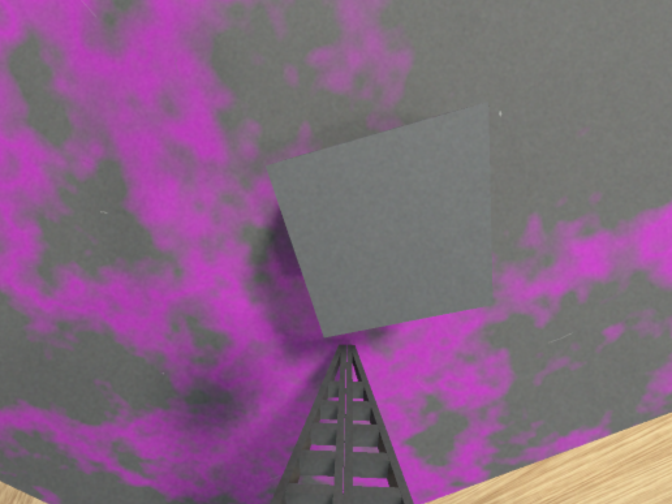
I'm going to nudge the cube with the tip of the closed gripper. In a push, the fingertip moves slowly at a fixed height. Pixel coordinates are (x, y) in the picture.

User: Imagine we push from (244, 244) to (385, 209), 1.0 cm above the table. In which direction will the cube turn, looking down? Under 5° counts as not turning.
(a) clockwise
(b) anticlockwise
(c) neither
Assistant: c
